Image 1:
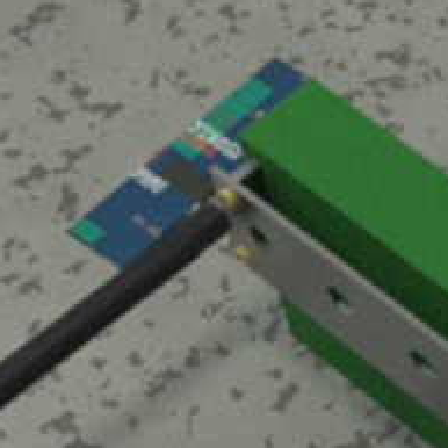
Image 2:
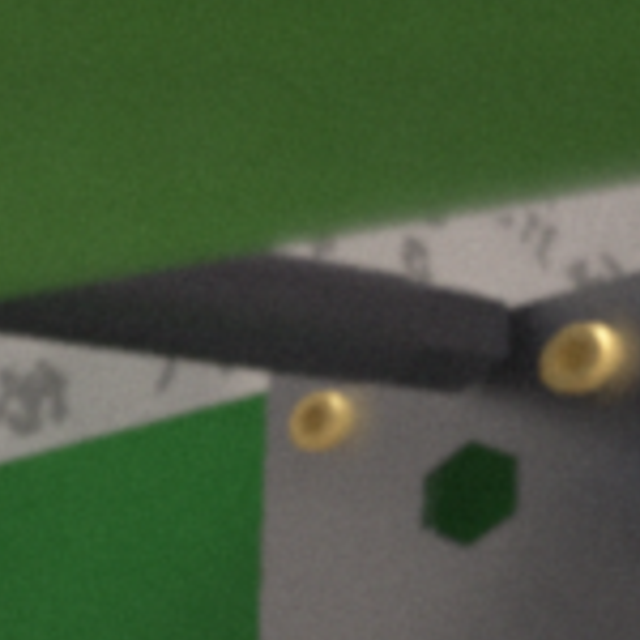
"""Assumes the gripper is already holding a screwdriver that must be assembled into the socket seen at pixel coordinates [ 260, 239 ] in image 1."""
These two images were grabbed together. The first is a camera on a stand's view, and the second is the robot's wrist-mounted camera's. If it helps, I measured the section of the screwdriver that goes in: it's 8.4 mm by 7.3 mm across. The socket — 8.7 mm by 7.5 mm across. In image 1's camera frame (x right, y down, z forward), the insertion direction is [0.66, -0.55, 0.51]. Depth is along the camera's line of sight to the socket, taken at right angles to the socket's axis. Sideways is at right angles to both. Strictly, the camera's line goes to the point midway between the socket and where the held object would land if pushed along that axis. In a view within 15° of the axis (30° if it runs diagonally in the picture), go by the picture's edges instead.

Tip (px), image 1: x=221, y=217
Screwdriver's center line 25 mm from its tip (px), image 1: x=135, y=282
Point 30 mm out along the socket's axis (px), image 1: x=156, y=321
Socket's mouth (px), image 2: x=468, y=494
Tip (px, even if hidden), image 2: x=462, y=342
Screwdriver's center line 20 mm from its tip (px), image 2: x=277, y=314
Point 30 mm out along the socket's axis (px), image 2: x=172, y=455
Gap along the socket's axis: 1.6 mm
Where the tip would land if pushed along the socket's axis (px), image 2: x=477, y=345
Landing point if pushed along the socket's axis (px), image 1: x=227, y=212

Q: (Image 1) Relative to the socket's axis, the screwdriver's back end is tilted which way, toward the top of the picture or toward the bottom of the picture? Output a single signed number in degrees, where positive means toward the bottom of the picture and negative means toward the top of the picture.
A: 0

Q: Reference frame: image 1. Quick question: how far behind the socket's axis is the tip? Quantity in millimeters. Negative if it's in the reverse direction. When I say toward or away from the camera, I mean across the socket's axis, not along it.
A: 6.8

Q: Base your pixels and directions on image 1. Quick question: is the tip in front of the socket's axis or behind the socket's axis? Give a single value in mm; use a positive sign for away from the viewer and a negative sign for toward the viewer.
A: 6.8

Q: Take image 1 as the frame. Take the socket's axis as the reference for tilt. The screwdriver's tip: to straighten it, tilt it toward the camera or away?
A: Toward, by 3°.

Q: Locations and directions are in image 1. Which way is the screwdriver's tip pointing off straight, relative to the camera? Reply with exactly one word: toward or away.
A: away

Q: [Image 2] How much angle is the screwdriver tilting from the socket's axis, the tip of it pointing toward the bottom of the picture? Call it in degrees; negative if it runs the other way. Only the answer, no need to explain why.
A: 0

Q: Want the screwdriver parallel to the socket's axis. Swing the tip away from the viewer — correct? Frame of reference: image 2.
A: No

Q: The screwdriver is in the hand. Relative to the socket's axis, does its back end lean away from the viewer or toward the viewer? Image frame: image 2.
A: Toward
